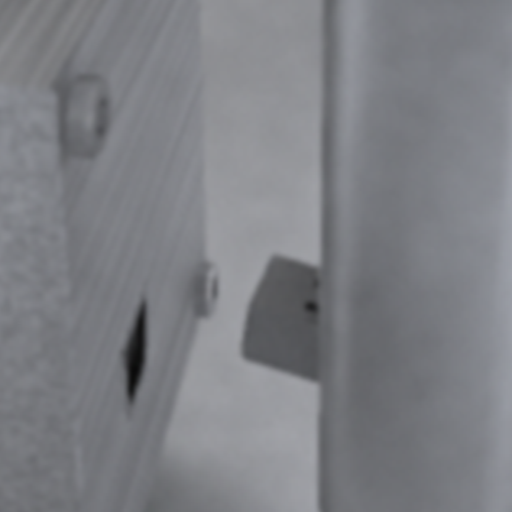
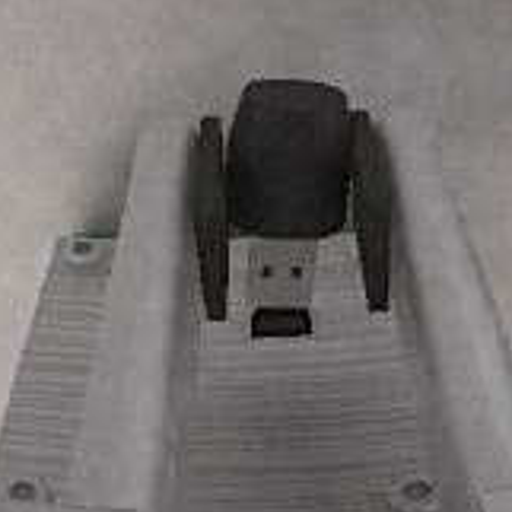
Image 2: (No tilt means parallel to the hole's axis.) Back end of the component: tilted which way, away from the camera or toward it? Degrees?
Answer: Away from the camera, 9°

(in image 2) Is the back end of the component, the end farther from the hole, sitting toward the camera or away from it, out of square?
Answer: Away from it

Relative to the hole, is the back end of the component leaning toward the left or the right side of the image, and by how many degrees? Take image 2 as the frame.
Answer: Toward the right side, 8 degrees

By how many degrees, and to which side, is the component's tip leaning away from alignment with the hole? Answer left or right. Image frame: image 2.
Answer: 8 degrees, left

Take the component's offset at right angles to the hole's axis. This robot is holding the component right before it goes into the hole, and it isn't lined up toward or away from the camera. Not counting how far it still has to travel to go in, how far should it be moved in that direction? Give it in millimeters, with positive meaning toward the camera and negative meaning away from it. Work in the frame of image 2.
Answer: -6.8 mm
